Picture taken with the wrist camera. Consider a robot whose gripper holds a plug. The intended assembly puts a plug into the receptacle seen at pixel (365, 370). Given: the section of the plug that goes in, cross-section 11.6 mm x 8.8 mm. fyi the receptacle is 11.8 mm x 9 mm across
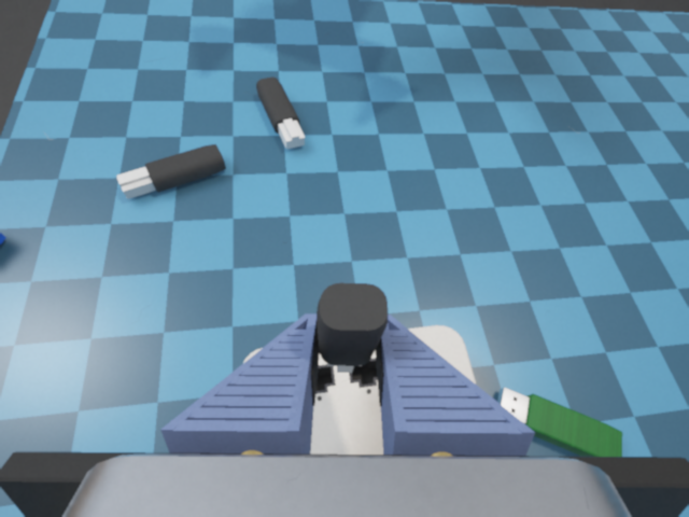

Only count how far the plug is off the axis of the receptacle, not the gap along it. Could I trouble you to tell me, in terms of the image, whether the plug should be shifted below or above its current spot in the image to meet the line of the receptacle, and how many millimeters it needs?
Above, 1.4 mm
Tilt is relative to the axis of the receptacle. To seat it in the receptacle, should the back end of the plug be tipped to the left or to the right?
left
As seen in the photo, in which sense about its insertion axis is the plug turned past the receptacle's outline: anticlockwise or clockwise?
clockwise
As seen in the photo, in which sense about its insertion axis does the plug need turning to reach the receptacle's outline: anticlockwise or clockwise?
anticlockwise
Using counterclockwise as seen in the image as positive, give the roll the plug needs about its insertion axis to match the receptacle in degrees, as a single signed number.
8.1
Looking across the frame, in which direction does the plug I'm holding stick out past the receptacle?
To the left.
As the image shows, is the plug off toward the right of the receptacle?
No
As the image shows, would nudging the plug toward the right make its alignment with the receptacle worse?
No
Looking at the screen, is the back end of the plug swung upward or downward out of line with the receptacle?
downward
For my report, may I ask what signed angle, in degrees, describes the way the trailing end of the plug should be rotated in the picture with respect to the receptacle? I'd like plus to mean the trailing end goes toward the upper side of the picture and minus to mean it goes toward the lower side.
+2.7°
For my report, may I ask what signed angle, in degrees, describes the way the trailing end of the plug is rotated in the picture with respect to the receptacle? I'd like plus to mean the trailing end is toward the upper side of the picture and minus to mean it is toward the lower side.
-2.7°
